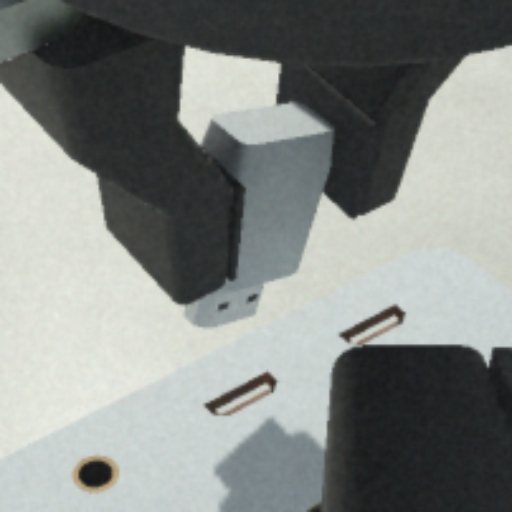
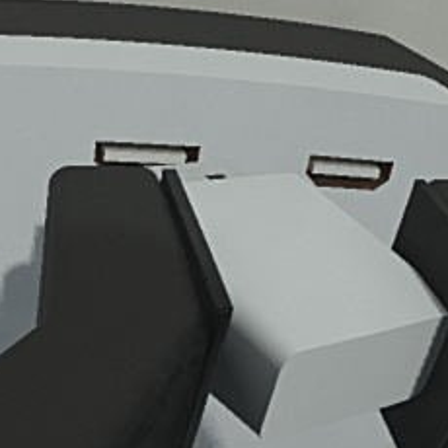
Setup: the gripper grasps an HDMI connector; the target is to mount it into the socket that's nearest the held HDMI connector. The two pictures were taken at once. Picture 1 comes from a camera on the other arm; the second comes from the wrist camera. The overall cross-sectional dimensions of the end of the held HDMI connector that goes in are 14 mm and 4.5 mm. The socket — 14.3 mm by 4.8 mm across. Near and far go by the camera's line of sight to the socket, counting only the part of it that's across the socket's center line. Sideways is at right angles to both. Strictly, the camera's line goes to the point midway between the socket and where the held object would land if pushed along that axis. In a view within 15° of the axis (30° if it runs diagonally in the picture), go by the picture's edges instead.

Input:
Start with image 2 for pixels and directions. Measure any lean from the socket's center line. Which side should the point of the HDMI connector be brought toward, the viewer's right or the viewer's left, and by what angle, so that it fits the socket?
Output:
The viewer's right, 12°

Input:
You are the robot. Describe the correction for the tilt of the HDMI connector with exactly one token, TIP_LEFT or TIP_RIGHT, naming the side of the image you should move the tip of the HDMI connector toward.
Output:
TIP_RIGHT

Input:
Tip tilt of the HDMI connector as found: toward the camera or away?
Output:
As found, the tip is tilted 8° toward the camera.

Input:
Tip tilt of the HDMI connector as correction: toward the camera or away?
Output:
As correction, the tip should be tilted 8° away from the camera.

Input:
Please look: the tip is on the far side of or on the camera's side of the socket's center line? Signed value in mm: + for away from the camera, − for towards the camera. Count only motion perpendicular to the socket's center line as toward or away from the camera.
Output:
-4

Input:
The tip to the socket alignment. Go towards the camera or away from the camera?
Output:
Away

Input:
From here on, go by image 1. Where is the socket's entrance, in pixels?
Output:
[243, 395]

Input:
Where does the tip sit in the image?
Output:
[224, 315]

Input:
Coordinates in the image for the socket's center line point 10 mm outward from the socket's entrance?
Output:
[244, 356]

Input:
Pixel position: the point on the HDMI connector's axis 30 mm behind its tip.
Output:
[267, 149]

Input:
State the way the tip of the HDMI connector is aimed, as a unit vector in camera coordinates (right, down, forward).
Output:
[-0.21, 0.68, 0.70]

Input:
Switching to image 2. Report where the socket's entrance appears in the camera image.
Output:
[146, 160]

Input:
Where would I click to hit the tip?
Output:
[170, 181]

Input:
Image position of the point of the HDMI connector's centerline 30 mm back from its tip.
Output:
[333, 345]

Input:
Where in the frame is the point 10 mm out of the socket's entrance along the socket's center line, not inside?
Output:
[162, 192]

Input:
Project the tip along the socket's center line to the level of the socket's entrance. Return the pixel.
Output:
[142, 128]

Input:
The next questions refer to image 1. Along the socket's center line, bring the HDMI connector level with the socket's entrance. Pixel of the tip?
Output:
[223, 383]
